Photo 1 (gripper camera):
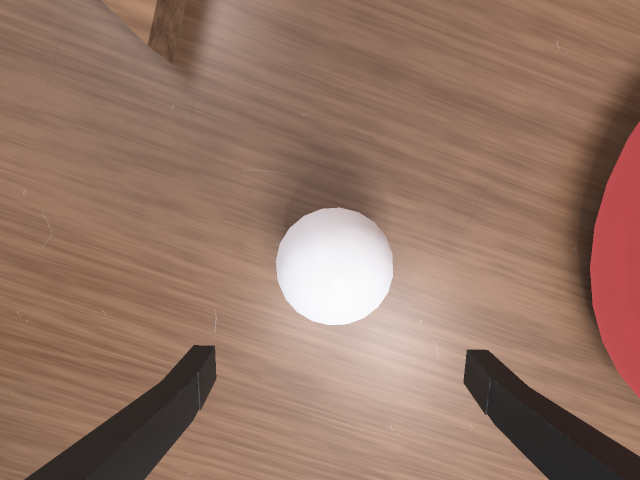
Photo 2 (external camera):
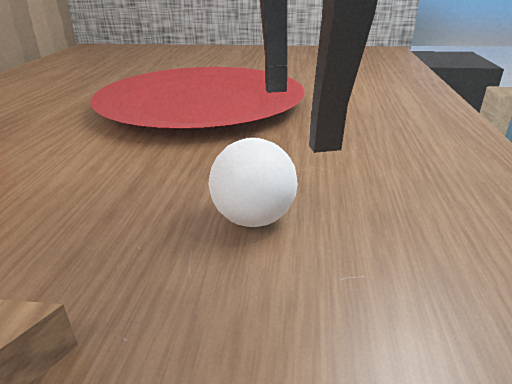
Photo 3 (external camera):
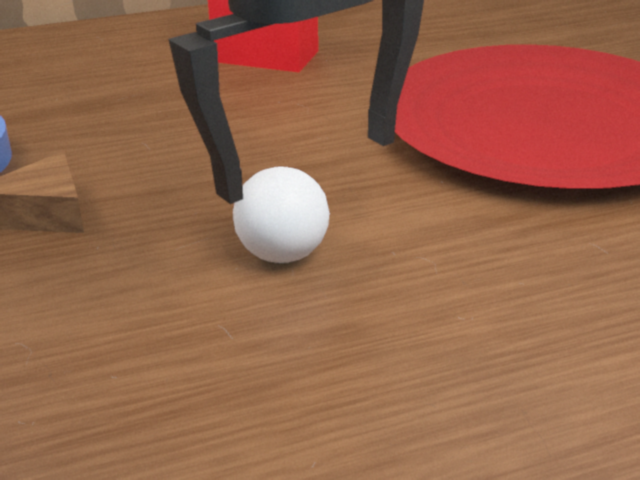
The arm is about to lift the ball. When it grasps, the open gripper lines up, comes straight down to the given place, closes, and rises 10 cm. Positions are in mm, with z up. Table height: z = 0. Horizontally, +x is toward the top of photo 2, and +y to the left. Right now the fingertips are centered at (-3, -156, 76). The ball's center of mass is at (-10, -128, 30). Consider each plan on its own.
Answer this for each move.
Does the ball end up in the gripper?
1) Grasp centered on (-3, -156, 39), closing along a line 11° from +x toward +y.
No
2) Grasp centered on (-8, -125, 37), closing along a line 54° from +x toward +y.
Yes
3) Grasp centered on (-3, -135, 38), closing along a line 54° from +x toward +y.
Yes
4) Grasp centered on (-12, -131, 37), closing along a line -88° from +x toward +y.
Yes
